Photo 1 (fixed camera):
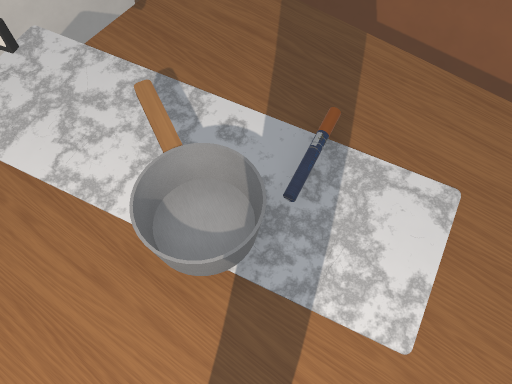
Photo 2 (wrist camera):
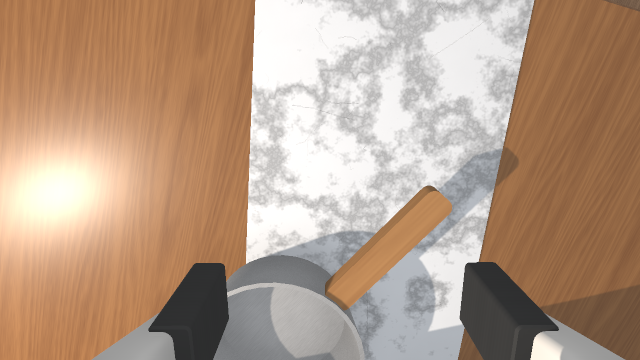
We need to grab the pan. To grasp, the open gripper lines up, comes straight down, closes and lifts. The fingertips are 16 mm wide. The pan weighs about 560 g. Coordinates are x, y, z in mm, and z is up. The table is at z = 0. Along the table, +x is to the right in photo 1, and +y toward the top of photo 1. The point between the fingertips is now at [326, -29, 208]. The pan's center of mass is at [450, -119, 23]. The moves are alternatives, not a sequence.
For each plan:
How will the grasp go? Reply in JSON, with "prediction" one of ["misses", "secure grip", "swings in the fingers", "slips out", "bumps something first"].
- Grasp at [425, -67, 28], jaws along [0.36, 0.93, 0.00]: {"prediction": "swings in the fingers"}
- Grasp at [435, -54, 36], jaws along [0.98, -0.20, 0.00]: {"prediction": "bumps something first"}
